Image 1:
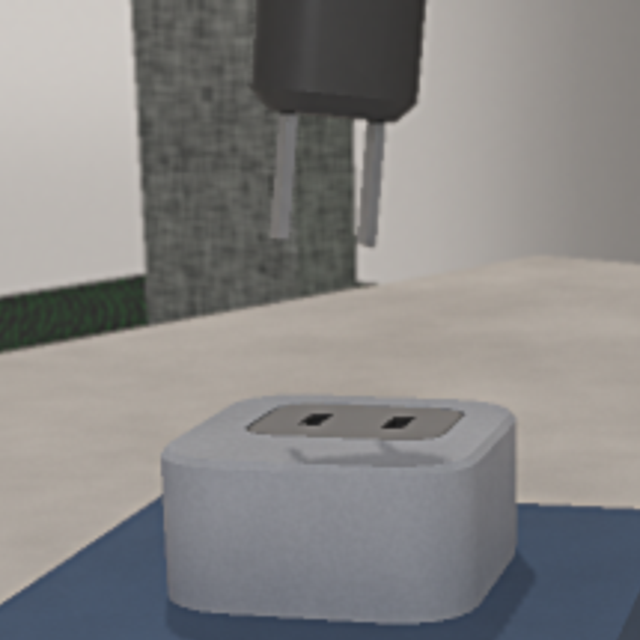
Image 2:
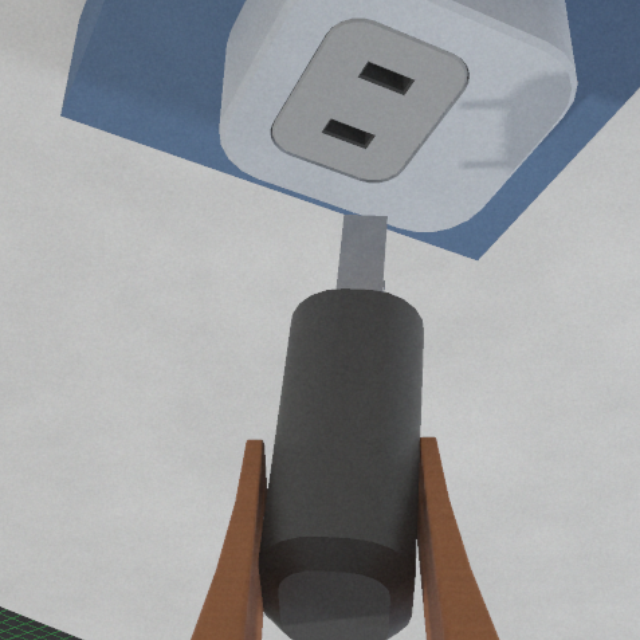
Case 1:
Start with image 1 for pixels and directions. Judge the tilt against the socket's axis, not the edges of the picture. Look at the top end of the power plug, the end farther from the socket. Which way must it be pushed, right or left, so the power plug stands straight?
Left
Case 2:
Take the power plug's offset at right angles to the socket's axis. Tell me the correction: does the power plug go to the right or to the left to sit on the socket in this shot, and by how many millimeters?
To the right, 4 millimeters
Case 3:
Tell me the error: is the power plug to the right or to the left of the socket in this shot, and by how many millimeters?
To the left, 4 millimeters
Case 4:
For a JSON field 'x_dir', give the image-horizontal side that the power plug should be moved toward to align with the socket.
right
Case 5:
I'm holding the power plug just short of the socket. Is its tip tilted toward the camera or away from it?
Toward the camera.
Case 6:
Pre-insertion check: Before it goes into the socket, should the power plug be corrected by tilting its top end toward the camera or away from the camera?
Its top end should be tilted 5° toward the camera.
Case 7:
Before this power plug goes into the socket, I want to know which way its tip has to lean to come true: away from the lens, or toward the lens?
Away from the lens
